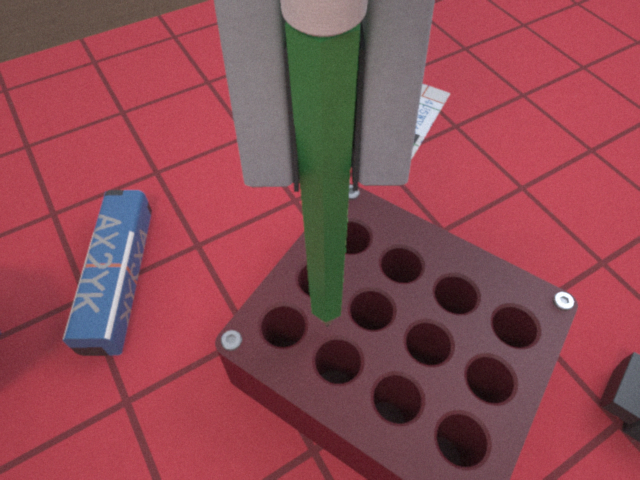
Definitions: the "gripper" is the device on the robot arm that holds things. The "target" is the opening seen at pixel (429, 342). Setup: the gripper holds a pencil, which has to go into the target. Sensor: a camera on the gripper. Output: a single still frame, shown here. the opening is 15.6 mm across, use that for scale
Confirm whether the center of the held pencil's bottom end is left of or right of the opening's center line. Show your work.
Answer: Lower end at (327, 325), opening at (429, 342)
Gap along the axis ≈ 2.8 mm
Pushed straight in, it lands at (326, 328)
Its miss has a component of 101.9 px left
Scale that way ≈ 2.94 px/mm
Offset = 101.9 / 2.94 = 34.7 mm
Final answer: left
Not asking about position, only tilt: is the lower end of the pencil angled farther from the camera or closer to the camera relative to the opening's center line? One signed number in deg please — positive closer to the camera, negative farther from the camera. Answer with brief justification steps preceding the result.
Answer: Lower end at (327, 325)
50 mm back along its center line: (326, 263)
If it were straight, that would be at (333, 245)
The difference has a component of 18.1 px closer to the camera
At about 3.37 px/mm, that's 18.1 / 3.37 = 5.4 mm
Its rear end leans asin(5.4 / 50) = 6° that way, so its lower end points farther from the camera
Final answer: -6
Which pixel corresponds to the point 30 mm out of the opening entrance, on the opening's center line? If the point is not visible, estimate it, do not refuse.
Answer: (450, 303)
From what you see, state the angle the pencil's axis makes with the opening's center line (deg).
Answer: 6°
